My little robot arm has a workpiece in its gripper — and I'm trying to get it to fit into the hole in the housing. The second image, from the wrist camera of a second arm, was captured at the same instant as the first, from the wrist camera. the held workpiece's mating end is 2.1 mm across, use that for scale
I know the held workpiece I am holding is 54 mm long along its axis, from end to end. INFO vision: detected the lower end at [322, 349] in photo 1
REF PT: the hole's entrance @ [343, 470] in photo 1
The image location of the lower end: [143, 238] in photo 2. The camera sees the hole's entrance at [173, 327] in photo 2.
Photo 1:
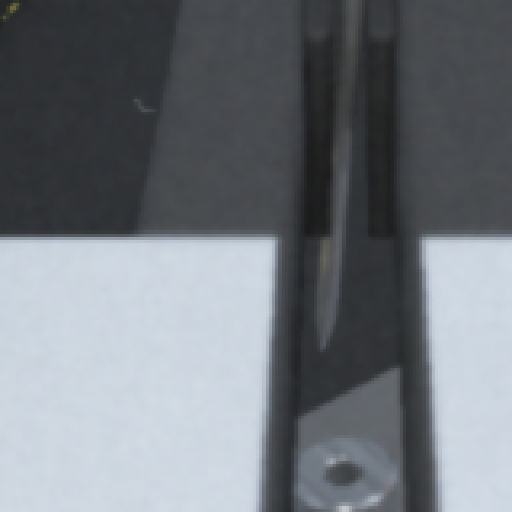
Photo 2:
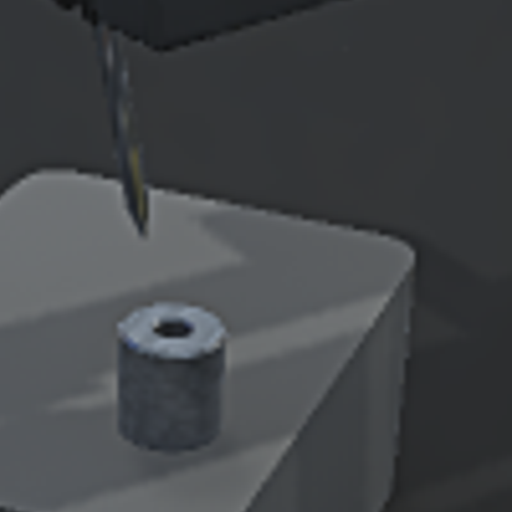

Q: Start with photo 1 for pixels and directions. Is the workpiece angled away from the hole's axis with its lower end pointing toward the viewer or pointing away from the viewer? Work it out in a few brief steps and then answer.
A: If it were straight, the workpiece would be seen about 52° from end-on
It's seen about 59° from end-on
Its back end leans 59 - 52 = 7° away from the viewer, so its lower end points toward the viewer
Final answer: toward
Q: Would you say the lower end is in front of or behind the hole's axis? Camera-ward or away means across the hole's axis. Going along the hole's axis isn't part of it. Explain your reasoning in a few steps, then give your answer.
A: Photo 1: lower end at [322, 349], hole at [343, 470]
Photo 2: lower end at [143, 238], hole at [173, 327]
Let g be the gap along the axis, d the offset away from photo 1's camera, and s the offset to the right in photo 1
s ≈ -1.1 mm
In photo 1 it looks 11.0 mm out along the axis: 0.75 g + 0.66 d = 11.0
In photo 2 it looks 7.8 mm out along the axis: 0.87 g - 0.28 d + 0.39 s = 7.8
Solving: g = 10.9 mm, d = 4.3 mm
Final answer: behind
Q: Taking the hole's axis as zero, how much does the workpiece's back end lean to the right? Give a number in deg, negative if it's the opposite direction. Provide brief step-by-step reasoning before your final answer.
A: Lower end at [322, 349]
30 mm back along its center line: [350, 50]
If it were straight, that would be at [299, 69]
The difference has a component of 52.5 px to the right
At about 11.5 px/mm, that's 52.5 / 11.5 = 4.6 mm
Its back end leans asin(4.6 / 30) = 9° that way, so its lower end points to the left
Final answer: 9
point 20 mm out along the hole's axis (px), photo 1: [329, 295]
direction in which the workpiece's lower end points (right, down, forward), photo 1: [-0.09, 0.94, 0.32]
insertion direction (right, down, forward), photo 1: [0.06, 0.90, 0.44]
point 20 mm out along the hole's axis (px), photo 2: [180, 128]
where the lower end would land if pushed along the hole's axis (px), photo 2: [140, 344]
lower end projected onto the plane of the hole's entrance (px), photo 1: [329, 440]
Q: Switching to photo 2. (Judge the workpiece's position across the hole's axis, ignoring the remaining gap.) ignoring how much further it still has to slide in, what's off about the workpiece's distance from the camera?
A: it's too close
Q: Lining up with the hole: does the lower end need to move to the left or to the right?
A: right
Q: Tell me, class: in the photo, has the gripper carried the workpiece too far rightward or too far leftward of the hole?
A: It has carried it too far leftward.
